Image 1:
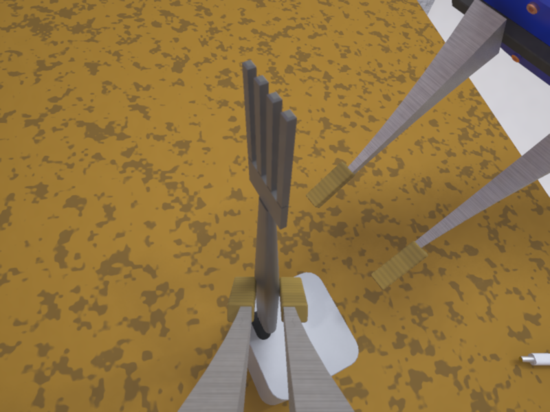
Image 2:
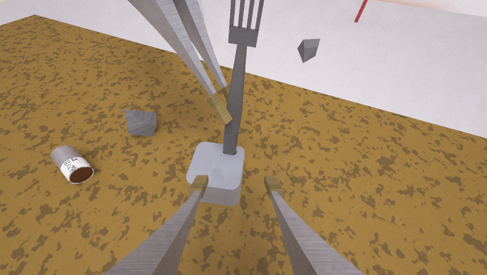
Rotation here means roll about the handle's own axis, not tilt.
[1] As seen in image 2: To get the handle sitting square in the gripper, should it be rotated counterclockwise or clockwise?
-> Clockwise
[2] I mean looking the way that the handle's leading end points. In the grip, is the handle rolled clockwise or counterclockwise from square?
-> Counterclockwise
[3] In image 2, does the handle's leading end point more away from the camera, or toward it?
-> Away
